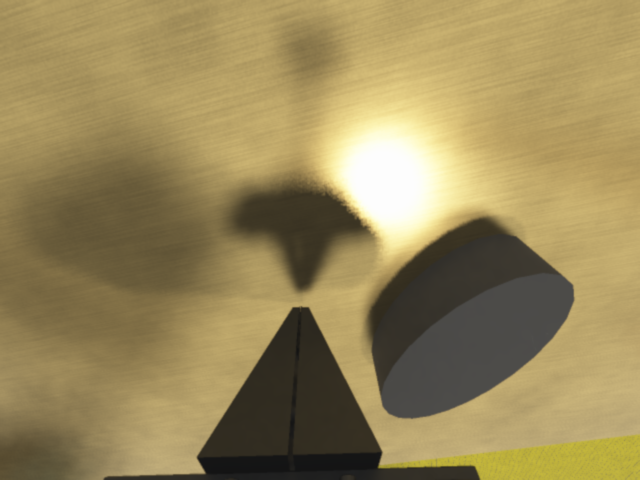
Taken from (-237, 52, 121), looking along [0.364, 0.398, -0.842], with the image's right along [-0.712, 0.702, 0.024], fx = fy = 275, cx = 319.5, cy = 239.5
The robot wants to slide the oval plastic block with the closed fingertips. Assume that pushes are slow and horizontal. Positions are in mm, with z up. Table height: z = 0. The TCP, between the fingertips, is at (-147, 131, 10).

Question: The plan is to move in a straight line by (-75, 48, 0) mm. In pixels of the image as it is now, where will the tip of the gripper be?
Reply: (460, 285)

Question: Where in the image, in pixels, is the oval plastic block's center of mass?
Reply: (450, 337)

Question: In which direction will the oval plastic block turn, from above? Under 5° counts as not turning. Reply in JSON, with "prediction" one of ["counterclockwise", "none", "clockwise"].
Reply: {"prediction": "clockwise"}
